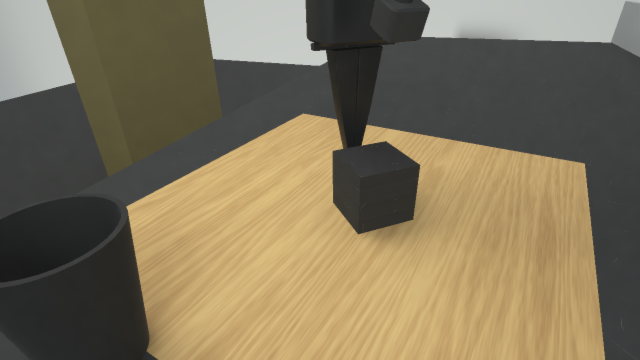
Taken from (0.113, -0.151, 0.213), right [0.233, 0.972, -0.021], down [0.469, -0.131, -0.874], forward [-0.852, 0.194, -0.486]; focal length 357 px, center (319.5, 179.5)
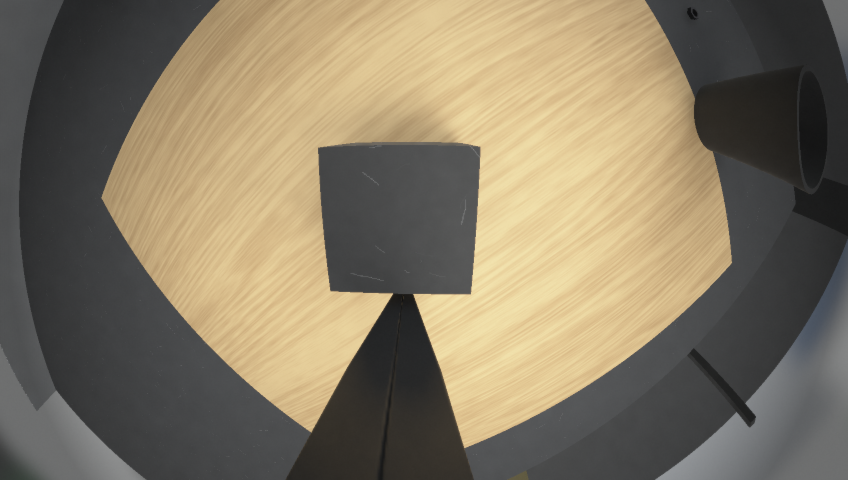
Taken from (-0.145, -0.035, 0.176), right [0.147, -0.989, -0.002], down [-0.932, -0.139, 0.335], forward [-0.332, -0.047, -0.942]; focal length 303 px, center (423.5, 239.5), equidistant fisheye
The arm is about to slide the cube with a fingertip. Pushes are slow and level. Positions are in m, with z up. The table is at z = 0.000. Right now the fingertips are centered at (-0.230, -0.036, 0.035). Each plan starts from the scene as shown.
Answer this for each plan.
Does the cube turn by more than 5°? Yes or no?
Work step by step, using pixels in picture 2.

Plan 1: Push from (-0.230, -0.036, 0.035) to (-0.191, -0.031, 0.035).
Center of mass: (403, 206)
Path: (404, 300) to (403, 230)
The line of the push goes through the center of mass.
That leaves almost no lever to turn it.
Answer: No

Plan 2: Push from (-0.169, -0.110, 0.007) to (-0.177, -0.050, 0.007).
Center of mass: (403, 206)
Path: (542, 200) to (442, 197)
The line of the push goes through the center of mass.
That leaves almost no lever to turn it.
Answer: No

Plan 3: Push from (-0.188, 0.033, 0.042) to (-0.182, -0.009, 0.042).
Center of mass: (403, 206)
Path: (275, 211) to (358, 209)
Looking along the push, its line passes 0.001 m left of the center of mass.
That leaves almost no lever to turn it.
Answer: No

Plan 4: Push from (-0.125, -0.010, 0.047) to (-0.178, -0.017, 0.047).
Center of mass: (403, 206)
Path: (372, 84) to (373, 206)
Looking along the push, its line passes 0.012 m right of the center of mass.
Pushing on the right turns it counterclockwise.
Answer: Yes

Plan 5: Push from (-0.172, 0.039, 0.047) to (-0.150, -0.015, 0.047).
Center of mass: (403, 206)
Path: (262, 180) to (377, 142)
Looking along the push, its line passes 0.033 m left of the center of mass.
Pushing on the left turns it clockwise.
Answer: Yes
